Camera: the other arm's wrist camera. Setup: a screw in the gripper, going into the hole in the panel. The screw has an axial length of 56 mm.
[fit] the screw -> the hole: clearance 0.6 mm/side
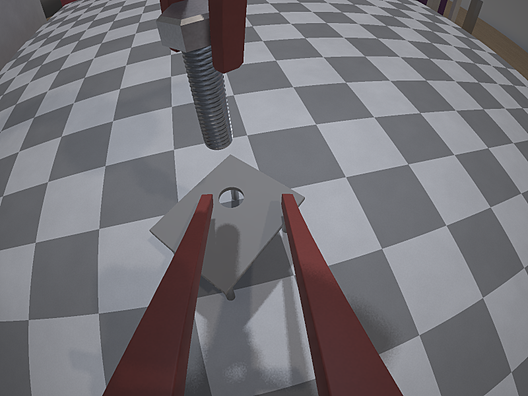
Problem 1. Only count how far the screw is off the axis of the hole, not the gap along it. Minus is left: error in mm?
-1.9 mm
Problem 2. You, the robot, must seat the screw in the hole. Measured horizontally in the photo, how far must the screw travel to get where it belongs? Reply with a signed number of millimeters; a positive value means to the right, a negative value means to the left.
+1.9 mm
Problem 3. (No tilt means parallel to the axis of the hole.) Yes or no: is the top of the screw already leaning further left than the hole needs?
yes
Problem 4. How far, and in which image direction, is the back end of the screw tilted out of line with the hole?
3° to the left
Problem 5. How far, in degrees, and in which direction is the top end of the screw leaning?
3° to the left
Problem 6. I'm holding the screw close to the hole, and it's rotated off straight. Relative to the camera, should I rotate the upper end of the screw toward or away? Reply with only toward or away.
away
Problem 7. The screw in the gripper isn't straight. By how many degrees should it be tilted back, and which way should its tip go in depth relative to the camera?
3°, tip toward the camera
